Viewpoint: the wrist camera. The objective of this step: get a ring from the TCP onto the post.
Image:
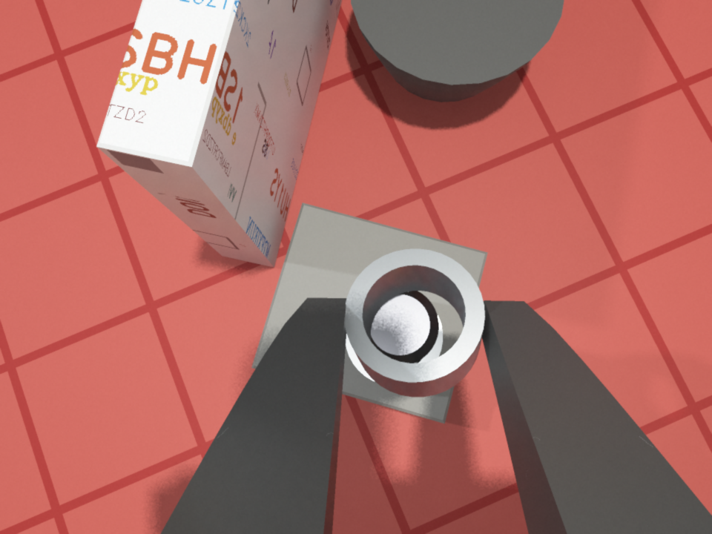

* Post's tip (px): (399, 324)
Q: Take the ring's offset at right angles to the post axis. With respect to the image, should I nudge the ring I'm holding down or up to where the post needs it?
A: up
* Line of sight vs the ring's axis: 17°
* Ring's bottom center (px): (416, 334)
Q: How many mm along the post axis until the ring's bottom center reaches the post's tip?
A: Hard to tell when looking along the axis: probably 0 to 9 mm. A look from the side would help.
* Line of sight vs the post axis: 6°
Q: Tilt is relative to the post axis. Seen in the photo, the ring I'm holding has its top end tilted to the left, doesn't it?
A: Yes
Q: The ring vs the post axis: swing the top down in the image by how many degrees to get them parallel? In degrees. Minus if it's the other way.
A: 12
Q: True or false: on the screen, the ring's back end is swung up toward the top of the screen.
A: True
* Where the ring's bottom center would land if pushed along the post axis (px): (415, 336)
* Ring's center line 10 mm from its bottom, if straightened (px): (420, 329)
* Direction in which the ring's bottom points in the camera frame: [0.13, 0.38, 0.92]
